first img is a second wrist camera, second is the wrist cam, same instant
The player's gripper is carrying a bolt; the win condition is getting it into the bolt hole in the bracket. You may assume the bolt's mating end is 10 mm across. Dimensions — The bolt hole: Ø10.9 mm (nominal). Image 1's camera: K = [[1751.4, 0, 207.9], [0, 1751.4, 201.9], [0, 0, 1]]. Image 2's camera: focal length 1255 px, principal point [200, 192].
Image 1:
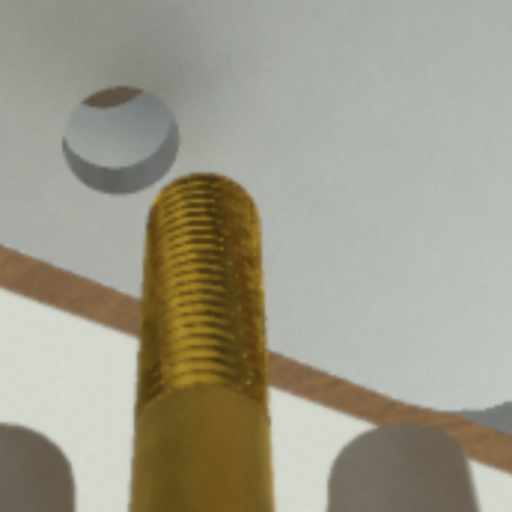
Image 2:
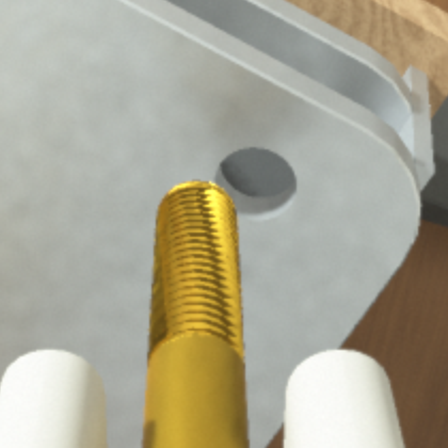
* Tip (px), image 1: [203, 220]
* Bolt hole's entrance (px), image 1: [121, 141]
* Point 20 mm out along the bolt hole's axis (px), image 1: [141, 237]
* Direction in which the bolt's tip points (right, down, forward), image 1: [0.00, -0.46, 0.89]
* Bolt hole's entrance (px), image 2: [255, 184]
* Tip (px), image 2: [196, 214]
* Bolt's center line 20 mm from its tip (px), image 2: [196, 302]
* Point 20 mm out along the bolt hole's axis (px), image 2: [240, 265]
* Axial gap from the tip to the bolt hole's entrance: 13 mm
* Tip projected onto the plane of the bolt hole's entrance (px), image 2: [209, 166]
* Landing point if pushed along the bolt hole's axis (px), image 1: [186, 160]
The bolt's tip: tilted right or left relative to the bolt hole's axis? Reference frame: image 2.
Left
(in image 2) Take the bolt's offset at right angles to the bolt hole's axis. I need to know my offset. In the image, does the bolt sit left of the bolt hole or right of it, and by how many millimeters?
Left of it, 6 mm
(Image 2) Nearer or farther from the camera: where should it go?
farther
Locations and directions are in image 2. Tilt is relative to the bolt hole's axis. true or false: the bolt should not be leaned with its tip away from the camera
true
